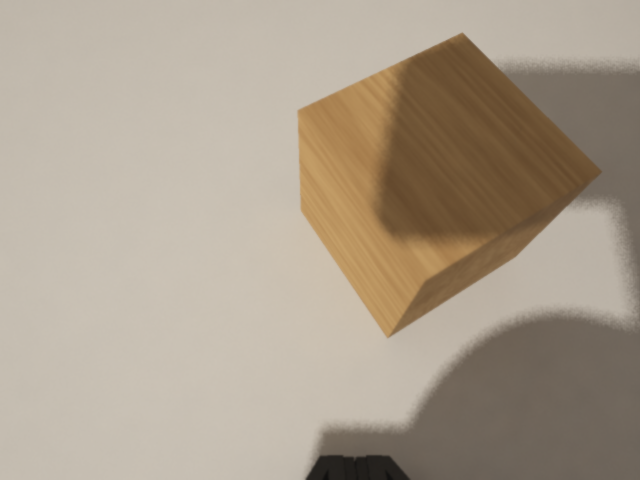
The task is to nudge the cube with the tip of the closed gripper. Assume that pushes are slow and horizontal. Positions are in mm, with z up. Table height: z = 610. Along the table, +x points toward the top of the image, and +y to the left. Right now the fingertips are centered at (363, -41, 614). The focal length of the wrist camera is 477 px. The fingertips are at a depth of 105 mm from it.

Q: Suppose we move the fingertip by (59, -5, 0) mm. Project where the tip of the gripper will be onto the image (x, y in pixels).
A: (367, 223)

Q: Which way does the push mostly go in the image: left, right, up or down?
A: up

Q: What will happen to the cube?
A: It slides, and turns clockwise by about 10° (seen from above).
